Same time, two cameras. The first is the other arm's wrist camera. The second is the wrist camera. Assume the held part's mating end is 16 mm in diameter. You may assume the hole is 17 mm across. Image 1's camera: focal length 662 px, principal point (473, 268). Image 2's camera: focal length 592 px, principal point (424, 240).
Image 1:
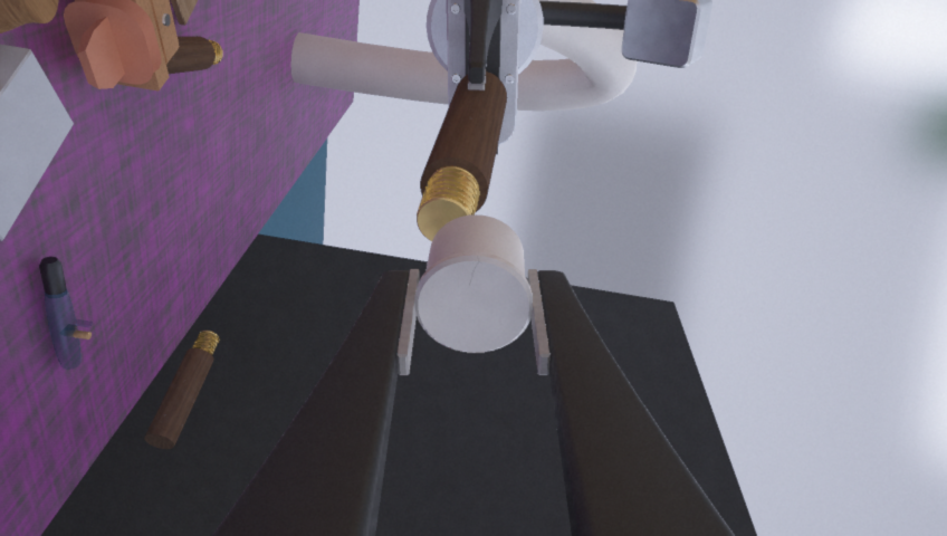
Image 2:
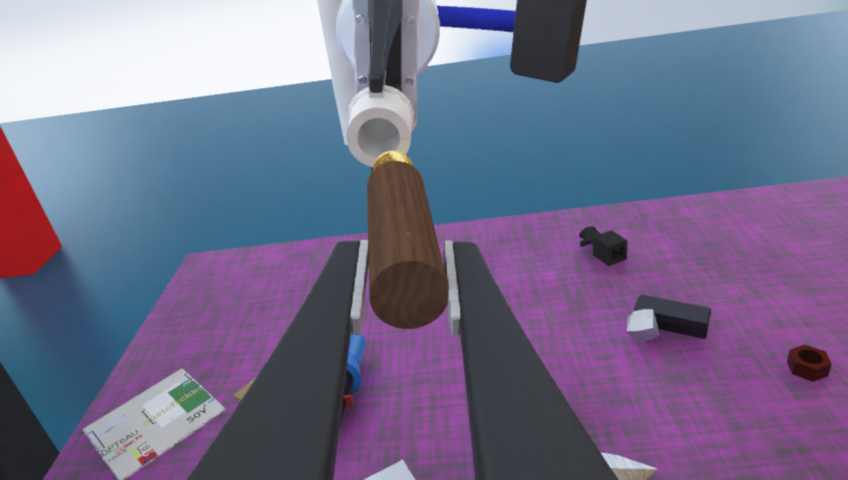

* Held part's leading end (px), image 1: (443, 222)
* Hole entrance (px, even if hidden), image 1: (476, 256)
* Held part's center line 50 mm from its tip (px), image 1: (466, 144)
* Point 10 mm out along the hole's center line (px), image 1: (477, 238)
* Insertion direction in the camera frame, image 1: [-0.03, 0.53, -0.85]
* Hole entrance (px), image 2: (378, 138)
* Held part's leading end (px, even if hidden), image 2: (393, 169)
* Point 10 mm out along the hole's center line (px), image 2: (377, 148)
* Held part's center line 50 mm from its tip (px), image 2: (400, 223)
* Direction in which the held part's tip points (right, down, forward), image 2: [-0.09, -0.45, 0.89]
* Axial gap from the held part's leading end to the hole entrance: 8 mm
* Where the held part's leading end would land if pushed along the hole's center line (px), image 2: (393, 160)
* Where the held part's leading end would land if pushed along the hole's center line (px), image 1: (441, 237)
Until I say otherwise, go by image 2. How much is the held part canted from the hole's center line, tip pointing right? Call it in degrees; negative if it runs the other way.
-4
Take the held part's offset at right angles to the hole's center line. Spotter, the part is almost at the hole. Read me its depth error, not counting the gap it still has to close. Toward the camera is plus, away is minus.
-9 mm
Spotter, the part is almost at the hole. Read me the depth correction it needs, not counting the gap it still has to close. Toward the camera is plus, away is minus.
+9 mm
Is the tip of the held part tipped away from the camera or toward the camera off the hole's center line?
Away
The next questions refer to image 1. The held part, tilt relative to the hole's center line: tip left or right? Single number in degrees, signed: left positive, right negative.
5
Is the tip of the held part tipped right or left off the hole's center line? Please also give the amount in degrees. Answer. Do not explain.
Left, 5°
